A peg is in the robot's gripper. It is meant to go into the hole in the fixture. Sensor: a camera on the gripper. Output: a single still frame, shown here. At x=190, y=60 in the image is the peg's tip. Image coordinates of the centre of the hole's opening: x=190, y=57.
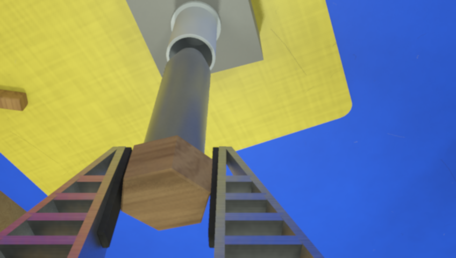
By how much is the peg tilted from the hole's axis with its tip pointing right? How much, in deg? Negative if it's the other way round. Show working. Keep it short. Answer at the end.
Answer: Tip at x=190, y=60
50 mm back along its center line: x=177, y=129
If it were straight, that would be at x=178, y=129
The difference has a component of 0.6 px left
At about 2.92 px/mm, that's 0.6 / 2.92 = 0.2 mm
Its rear end leans asin(0.2 / 50) = 0° that way
Final answer: 0
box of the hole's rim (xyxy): [168, 37, 212, 76]
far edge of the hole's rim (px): x=187, y=76
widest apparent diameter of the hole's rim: 44 px
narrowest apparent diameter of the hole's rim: 39 px
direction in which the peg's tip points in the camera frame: [0.00, -0.62, 0.78]
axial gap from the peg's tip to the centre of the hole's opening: 3.1 mm
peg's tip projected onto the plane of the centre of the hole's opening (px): x=190, y=57
